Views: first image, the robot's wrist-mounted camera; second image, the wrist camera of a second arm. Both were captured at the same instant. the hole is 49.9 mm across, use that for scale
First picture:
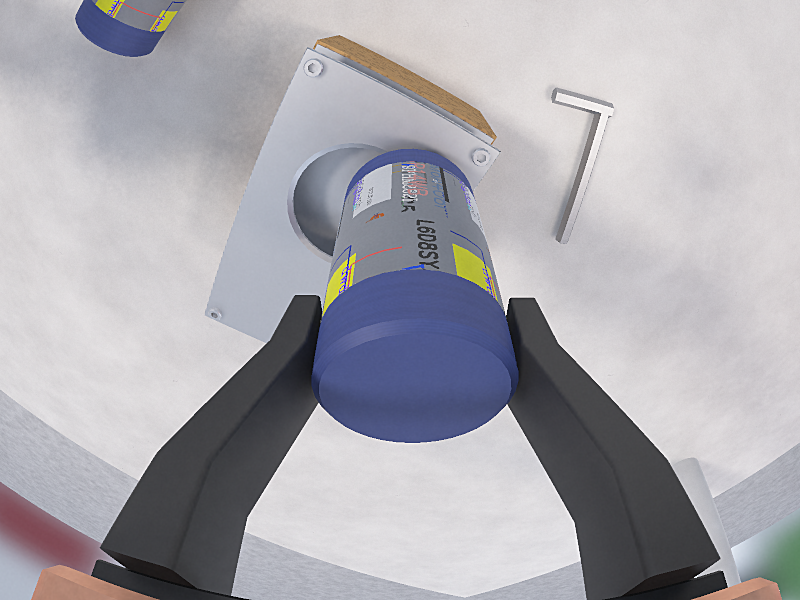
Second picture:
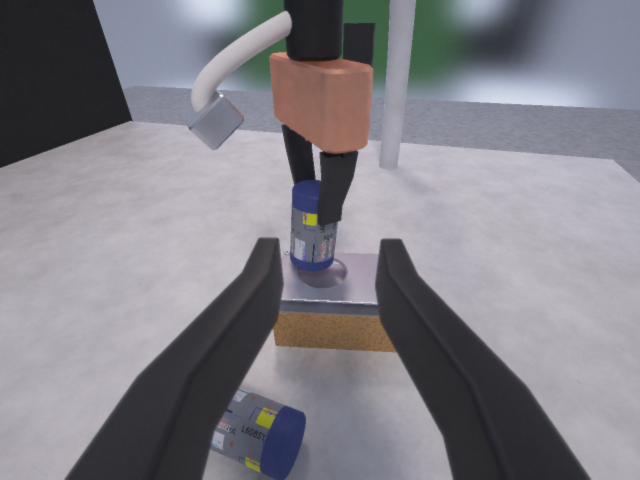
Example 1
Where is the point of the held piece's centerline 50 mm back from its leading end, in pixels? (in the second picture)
x=314, y=219

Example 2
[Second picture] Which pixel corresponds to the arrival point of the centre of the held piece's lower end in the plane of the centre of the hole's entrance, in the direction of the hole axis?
x=311, y=261

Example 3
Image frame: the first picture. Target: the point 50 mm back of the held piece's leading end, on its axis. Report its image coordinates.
x=412, y=296

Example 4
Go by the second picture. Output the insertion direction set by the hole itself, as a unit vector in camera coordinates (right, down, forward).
[0.01, 0.82, 0.57]

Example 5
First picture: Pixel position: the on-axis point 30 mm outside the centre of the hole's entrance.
x=343, y=249

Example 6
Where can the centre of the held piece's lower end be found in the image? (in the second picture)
x=311, y=259

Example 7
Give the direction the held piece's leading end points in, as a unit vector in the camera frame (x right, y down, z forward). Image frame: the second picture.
[-0.07, 0.86, 0.51]

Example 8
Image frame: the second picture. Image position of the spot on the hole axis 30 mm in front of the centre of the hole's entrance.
x=322, y=249

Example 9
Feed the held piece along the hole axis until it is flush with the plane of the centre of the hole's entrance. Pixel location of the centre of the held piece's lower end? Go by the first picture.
x=409, y=202

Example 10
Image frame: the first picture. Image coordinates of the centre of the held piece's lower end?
x=409, y=205

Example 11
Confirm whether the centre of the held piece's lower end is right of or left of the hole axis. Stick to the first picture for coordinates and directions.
Right

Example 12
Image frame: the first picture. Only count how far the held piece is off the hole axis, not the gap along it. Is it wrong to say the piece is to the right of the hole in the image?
No

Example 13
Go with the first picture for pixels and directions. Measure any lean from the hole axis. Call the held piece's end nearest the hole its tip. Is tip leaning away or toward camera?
toward

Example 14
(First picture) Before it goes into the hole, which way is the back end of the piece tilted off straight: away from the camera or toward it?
The back end is tilted 5.9° away from the camera.

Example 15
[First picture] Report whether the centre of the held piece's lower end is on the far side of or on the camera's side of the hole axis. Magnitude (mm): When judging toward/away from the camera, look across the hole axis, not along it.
Camera's side, 6.8 mm

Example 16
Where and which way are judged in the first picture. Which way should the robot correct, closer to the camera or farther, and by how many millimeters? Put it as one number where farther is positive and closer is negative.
+6.8 mm

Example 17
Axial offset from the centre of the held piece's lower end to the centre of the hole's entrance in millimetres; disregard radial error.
2.7 mm

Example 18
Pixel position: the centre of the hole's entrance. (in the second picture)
x=322, y=271

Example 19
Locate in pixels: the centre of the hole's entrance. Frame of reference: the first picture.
x=354, y=210

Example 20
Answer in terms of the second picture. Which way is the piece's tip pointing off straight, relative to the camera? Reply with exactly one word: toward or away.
toward

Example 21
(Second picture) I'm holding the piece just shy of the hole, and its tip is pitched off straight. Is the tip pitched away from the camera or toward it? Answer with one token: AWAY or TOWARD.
TOWARD

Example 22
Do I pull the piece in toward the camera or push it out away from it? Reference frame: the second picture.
Pull it in toward the camera, 17.8 mm.

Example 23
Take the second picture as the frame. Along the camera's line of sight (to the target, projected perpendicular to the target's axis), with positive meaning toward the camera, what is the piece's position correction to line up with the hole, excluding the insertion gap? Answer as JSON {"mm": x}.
{"mm": 17.8}
